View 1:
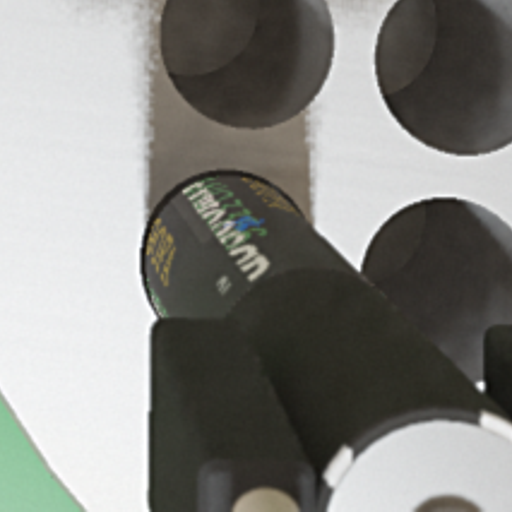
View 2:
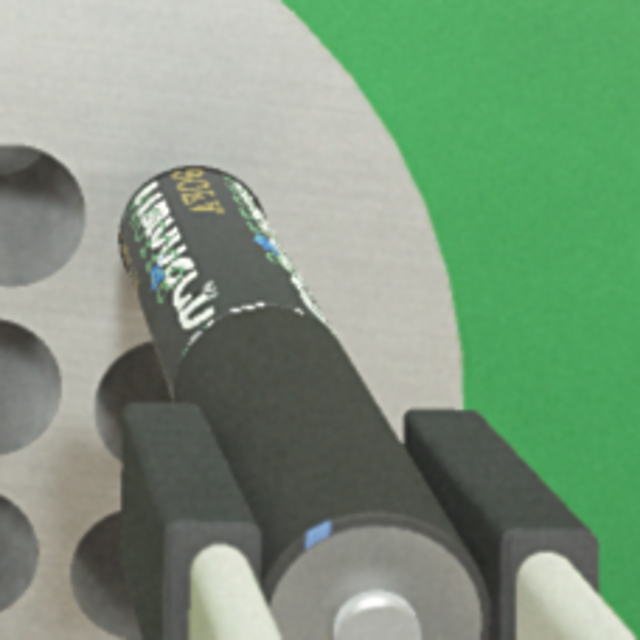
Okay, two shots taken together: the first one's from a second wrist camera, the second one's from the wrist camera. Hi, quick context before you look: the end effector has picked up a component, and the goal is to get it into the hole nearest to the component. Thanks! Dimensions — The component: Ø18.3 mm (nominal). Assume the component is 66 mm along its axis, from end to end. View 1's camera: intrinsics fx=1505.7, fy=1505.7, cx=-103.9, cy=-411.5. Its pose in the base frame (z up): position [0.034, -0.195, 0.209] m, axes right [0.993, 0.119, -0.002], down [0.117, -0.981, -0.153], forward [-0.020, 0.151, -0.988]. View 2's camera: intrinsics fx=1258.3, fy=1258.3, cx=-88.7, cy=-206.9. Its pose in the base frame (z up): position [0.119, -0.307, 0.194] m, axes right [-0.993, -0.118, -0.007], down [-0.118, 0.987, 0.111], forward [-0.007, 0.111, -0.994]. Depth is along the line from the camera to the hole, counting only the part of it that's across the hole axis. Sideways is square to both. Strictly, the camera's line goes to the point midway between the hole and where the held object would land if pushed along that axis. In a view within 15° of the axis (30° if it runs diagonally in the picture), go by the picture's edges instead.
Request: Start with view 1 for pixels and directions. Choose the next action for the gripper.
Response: It's lined up and straight, so guide it straight in.
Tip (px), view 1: [230, 264]
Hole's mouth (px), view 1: [228, 263]
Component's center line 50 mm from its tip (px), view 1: [376, 461]
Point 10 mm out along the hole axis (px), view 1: [250, 292]
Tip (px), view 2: [192, 237]
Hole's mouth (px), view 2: [193, 237]
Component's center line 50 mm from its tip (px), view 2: [313, 496]
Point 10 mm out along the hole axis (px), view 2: [211, 275]
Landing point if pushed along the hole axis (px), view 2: [192, 236]
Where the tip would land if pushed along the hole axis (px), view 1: [230, 264]
